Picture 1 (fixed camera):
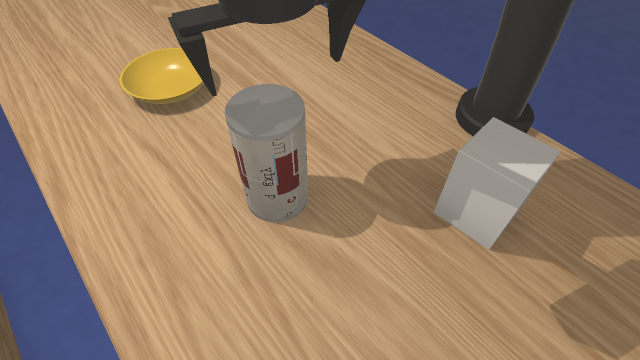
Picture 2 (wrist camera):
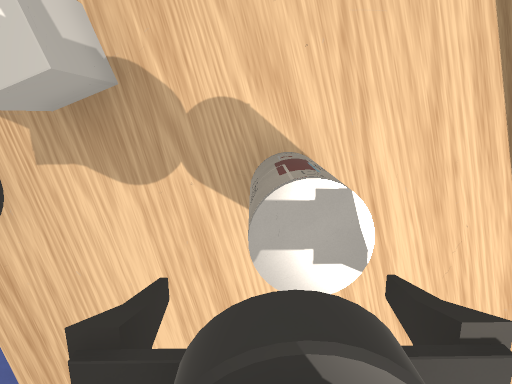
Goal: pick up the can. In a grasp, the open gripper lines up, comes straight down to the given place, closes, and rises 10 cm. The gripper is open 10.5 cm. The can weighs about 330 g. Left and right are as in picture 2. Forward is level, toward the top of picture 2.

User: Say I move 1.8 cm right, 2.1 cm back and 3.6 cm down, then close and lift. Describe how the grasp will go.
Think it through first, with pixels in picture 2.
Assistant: Open fingertips: (216, 289) and (390, 287)
Their height above the table: 10.2 cm
Way in: clear.
The fingers overlap it by 2.0 cm from their tips.
They meet a corner or a slope.
That's too steep for friction to hold.
Answer: It slips out as the fingers close.

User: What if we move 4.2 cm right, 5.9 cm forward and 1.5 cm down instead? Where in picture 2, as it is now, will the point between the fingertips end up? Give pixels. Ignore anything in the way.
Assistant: (362, 160)

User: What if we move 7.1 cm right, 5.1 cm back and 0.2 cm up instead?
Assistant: (414, 378)

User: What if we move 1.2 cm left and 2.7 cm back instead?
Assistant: (253, 335)

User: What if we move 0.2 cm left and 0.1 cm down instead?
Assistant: (272, 286)
